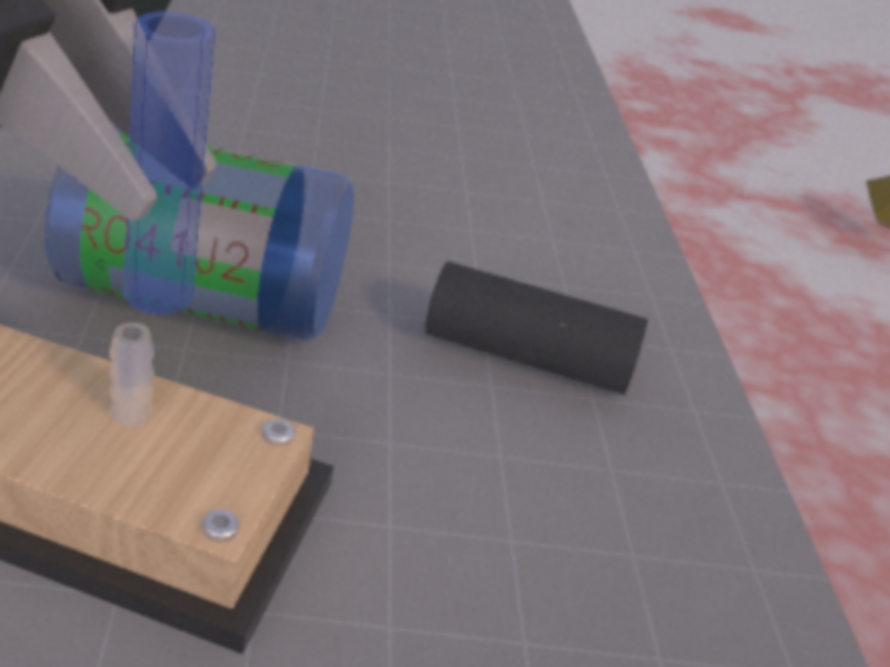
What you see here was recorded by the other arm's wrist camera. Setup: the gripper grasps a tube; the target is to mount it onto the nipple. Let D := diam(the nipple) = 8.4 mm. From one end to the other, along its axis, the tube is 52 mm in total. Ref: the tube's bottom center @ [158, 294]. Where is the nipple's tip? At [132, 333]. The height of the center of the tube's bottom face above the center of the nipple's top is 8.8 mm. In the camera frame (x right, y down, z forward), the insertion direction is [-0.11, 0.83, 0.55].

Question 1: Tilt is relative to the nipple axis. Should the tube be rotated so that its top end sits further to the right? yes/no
no
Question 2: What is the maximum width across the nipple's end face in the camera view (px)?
35 px
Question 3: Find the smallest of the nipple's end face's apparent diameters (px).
21 px
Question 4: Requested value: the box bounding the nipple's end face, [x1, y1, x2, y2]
[114, 322, 149, 343]
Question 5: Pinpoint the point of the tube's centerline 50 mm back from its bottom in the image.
[174, 36]
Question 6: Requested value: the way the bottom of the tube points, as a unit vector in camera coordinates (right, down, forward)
[-0.14, 0.81, 0.57]
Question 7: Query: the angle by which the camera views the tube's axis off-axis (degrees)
54.1°
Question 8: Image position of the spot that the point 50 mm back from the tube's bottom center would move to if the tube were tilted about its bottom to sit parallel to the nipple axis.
[165, 32]
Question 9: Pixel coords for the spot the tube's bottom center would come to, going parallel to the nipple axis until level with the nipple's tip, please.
[157, 333]
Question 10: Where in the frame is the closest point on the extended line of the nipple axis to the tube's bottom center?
[132, 294]
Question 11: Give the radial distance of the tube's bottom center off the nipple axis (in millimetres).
4.7 mm
